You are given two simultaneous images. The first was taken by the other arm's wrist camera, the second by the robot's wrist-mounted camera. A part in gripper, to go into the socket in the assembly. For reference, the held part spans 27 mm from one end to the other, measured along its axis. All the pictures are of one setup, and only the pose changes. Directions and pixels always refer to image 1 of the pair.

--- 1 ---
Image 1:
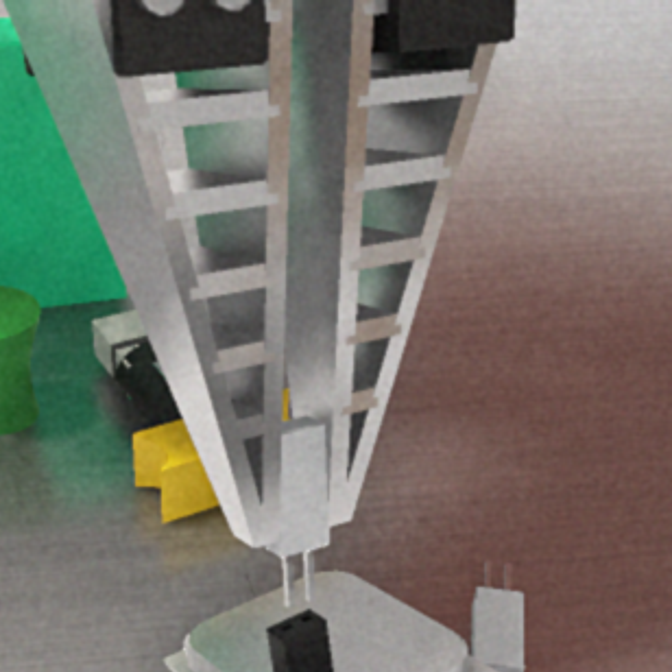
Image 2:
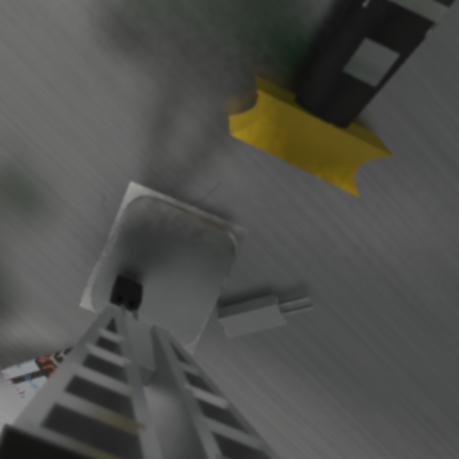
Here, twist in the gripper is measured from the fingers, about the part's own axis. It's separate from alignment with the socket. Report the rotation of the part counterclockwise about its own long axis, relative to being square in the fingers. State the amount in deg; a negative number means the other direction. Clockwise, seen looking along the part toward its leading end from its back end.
0.0

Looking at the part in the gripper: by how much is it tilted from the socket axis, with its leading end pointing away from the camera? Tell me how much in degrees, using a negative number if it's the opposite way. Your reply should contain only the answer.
-3.0

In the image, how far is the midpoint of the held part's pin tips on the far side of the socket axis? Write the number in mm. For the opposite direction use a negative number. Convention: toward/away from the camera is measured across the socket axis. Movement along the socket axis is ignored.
0

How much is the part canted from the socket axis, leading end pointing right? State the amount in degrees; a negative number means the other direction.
-4.8

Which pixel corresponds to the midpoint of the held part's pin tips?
x=300, y=602

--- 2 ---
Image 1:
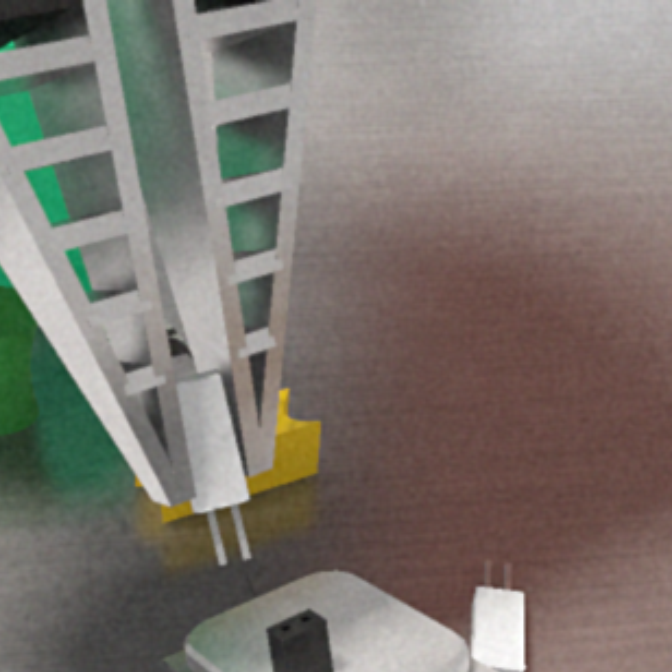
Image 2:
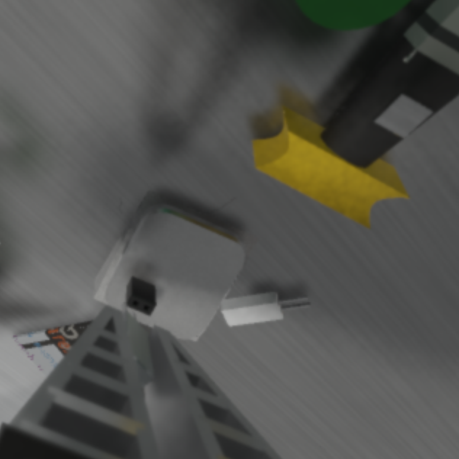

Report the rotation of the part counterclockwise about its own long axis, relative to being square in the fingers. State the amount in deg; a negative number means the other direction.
-24.8

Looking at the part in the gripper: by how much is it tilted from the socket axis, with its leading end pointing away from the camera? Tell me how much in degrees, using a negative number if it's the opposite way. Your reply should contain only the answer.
-7.8

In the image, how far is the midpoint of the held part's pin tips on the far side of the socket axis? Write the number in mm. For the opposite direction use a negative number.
1

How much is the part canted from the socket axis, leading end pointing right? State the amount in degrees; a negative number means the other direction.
4.0

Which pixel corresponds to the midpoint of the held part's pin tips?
x=235, y=560

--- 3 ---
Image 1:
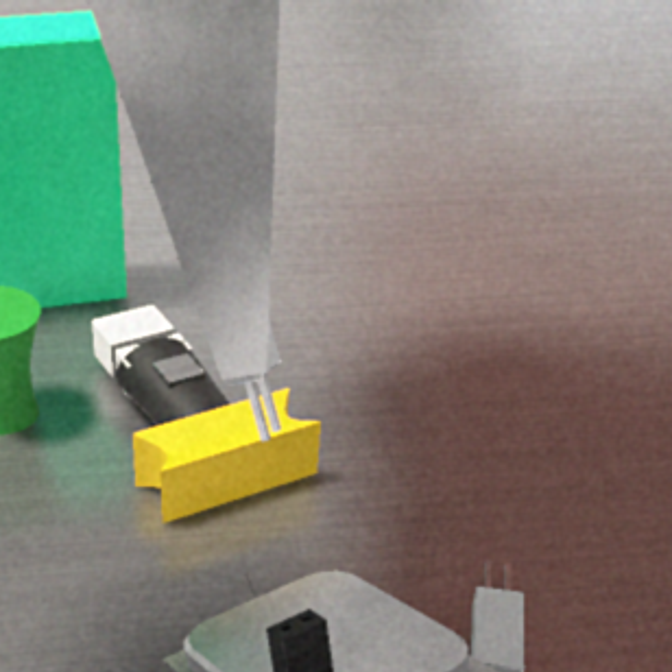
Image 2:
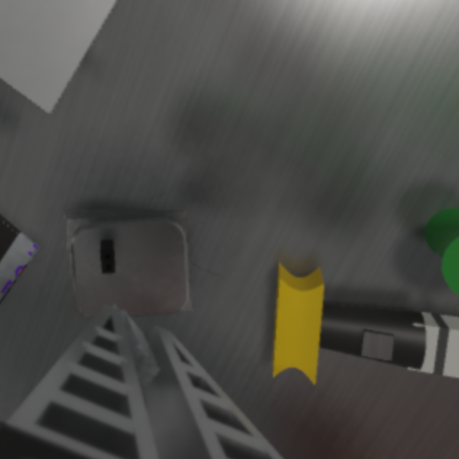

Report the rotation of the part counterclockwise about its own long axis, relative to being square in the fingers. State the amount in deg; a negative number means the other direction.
-28.9

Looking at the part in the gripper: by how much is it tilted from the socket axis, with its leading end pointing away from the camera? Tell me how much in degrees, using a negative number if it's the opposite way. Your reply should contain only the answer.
-6.4

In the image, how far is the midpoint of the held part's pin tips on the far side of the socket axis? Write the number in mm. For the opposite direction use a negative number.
3

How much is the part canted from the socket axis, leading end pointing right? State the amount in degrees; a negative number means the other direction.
7.3

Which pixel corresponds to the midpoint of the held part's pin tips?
x=271, y=435
